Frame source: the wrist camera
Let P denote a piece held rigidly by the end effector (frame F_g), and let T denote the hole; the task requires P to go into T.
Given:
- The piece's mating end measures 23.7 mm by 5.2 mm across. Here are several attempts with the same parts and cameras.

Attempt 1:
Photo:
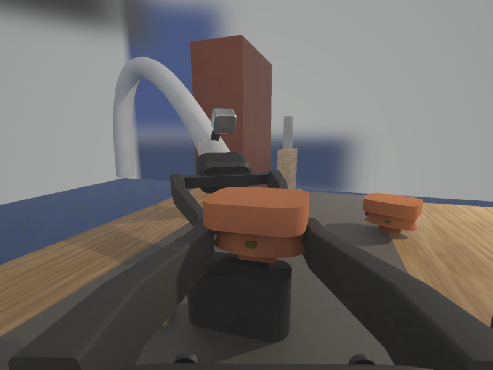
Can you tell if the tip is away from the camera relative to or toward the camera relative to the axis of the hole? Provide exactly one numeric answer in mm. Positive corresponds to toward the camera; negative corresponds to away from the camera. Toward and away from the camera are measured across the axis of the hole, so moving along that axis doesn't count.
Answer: 1.4
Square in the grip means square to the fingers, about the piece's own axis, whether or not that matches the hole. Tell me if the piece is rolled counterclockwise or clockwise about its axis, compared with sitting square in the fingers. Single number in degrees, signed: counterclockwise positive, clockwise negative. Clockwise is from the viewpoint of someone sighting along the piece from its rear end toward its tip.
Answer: -16
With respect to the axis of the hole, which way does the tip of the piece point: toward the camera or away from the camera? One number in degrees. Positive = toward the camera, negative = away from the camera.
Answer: 1
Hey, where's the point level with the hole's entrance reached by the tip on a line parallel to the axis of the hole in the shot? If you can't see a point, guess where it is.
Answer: [258, 262]
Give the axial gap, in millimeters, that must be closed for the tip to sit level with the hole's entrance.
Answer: 2.1 mm

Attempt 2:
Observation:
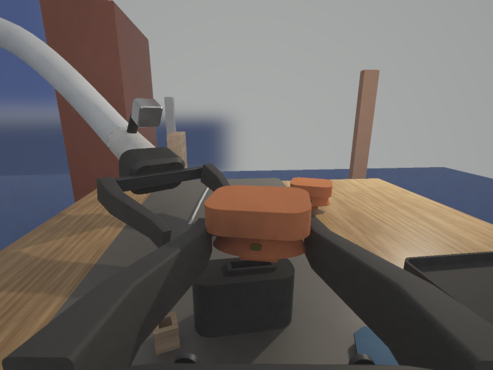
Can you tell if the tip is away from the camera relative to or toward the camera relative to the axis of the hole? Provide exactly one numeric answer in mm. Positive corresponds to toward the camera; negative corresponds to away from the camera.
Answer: 8.4
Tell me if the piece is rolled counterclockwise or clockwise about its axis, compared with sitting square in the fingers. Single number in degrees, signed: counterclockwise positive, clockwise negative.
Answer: -8
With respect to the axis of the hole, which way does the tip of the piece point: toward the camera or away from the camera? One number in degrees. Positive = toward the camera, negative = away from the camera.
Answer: 0
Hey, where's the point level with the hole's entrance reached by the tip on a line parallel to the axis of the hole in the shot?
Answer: [258, 270]
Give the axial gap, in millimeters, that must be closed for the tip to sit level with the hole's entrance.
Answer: 8.5 mm

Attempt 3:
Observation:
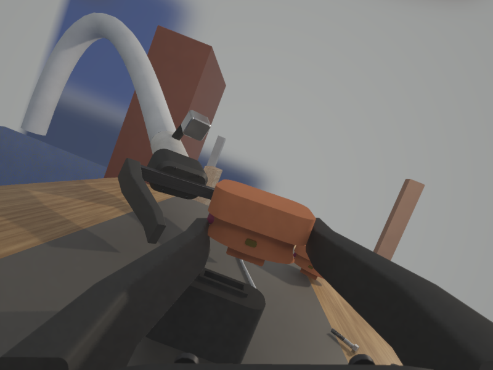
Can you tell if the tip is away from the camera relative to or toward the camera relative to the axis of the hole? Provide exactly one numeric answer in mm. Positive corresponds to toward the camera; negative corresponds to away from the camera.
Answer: -0.7
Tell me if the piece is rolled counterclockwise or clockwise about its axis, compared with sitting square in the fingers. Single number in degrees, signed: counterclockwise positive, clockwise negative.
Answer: -4
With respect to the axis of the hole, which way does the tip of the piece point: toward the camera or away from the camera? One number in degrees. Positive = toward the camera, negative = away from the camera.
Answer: -4
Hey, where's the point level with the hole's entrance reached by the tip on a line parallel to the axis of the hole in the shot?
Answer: [234, 284]
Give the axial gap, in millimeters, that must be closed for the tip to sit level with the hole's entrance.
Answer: 17.4 mm

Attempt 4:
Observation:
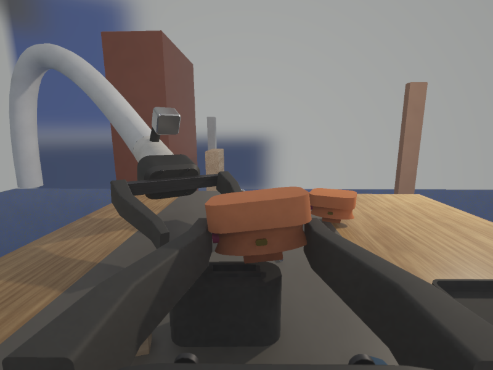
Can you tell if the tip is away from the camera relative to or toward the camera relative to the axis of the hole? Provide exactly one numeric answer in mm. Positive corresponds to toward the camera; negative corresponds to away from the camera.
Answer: -4.0
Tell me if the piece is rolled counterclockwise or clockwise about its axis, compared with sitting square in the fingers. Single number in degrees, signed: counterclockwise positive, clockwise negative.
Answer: 0
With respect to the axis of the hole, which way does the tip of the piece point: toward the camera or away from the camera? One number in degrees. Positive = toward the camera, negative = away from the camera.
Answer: 6
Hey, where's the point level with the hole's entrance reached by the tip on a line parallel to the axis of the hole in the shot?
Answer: [263, 264]
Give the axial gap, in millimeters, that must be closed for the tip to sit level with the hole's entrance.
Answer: 3.0 mm

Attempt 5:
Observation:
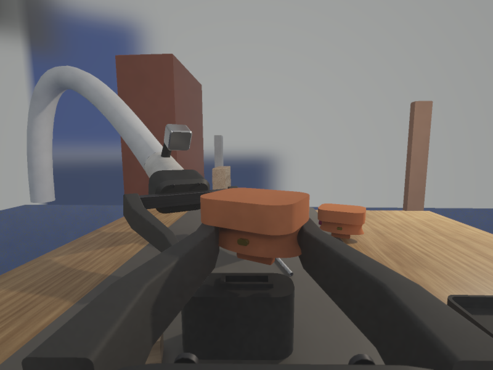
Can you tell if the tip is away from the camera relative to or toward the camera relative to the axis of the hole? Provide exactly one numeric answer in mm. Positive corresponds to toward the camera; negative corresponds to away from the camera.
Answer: -4.4
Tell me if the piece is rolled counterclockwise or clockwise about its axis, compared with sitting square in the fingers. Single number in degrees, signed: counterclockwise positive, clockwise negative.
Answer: -28
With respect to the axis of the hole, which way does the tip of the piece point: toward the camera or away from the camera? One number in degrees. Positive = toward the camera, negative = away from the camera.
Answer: 0
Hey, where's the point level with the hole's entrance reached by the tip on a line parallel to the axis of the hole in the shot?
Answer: [255, 275]
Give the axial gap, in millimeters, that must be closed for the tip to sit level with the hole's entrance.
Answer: 10.0 mm

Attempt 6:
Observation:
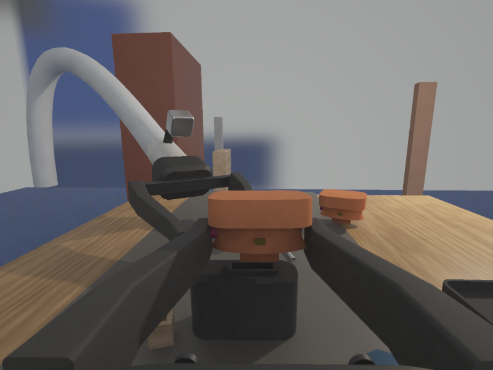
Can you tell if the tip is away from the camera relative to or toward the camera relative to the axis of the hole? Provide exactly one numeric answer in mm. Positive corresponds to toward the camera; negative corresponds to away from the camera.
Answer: 4.3
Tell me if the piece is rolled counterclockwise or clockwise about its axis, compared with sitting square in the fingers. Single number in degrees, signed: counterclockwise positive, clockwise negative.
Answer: 0
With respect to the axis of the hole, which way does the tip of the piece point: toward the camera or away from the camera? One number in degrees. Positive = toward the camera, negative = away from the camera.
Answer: 7
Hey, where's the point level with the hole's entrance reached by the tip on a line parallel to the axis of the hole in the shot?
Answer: [259, 269]
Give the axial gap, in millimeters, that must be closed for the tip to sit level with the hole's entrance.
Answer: 6.0 mm

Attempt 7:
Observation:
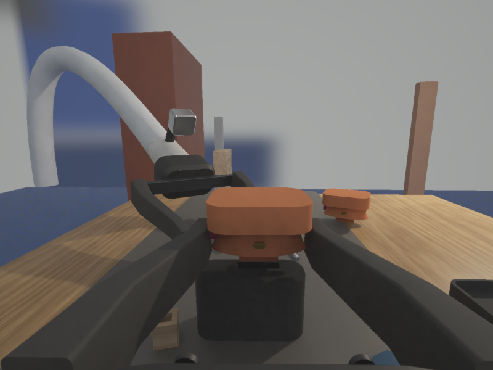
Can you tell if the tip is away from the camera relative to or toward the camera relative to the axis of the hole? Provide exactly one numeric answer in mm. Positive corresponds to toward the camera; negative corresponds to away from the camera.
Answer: 0.0
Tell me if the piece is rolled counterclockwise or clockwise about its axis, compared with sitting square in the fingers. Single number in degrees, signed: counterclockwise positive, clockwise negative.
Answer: 0
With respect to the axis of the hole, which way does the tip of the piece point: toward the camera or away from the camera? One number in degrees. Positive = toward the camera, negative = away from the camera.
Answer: 0
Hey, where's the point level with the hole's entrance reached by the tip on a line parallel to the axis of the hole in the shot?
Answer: [258, 265]
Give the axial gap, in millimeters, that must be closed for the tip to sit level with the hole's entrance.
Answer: 3.8 mm

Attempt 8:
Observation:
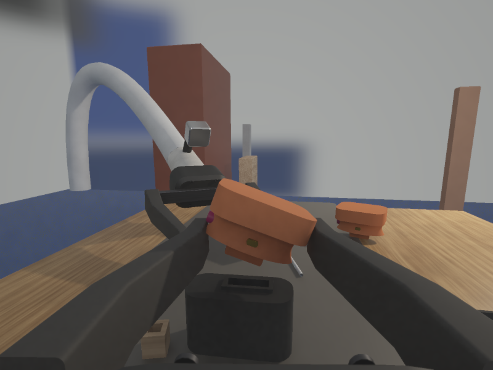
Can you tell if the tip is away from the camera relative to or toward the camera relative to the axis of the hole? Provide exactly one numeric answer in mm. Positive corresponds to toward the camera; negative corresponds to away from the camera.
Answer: 0.0
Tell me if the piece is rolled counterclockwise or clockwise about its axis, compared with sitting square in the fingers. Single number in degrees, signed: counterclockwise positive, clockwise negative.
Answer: 1
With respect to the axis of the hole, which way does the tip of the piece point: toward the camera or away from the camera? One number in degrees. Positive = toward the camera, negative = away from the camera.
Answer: 3
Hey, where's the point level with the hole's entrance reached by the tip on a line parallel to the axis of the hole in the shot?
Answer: [242, 282]
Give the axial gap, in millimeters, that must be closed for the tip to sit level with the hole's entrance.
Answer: 15.9 mm
